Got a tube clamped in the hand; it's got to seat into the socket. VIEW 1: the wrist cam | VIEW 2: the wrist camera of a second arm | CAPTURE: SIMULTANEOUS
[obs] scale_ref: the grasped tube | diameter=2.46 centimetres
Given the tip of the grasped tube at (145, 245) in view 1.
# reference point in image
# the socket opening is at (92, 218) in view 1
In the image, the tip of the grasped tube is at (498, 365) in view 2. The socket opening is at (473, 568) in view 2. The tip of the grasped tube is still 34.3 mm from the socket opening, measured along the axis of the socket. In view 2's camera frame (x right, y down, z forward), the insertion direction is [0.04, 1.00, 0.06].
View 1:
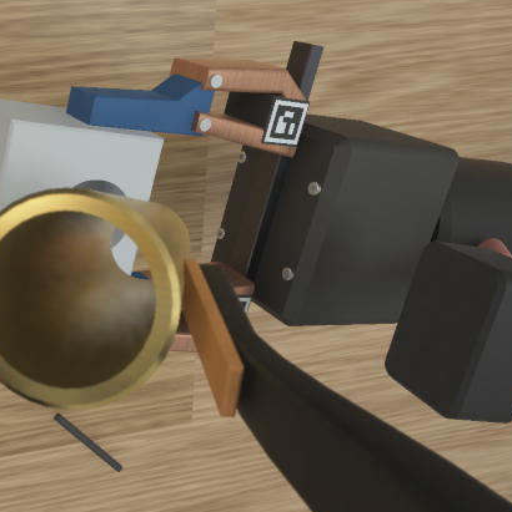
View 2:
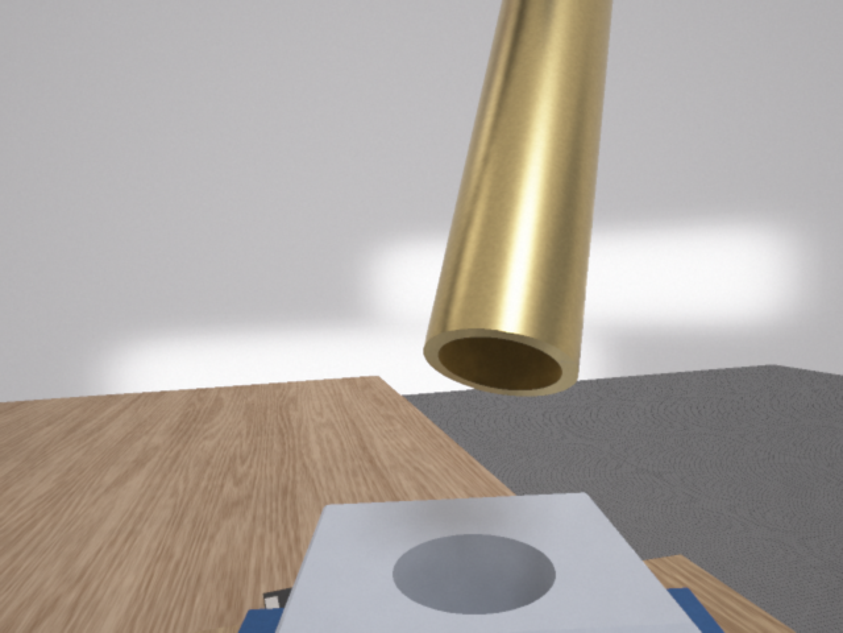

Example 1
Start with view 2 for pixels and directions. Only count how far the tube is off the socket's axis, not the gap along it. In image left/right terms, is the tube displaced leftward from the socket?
No
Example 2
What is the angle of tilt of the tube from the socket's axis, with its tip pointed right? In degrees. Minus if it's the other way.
-10.9
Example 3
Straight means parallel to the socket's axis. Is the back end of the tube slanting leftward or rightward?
It slants rightward.
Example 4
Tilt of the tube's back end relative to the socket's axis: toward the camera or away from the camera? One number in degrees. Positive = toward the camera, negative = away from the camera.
-32.2
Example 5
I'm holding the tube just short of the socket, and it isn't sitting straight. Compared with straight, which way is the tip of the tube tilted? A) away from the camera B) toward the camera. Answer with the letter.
B
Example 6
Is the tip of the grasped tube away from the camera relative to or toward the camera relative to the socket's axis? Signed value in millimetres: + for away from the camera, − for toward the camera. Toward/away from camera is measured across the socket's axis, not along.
-3
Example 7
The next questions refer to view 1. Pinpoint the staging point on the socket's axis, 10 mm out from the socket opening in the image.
(102, 229)
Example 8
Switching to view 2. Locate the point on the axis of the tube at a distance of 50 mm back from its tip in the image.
(535, 134)
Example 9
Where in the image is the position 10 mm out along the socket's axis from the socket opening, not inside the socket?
(470, 510)
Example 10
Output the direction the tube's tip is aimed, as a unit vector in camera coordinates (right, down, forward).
[-0.20, 0.87, -0.45]
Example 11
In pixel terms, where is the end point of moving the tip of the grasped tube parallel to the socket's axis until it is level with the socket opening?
(506, 576)
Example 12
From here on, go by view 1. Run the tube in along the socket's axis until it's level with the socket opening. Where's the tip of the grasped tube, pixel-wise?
(104, 205)
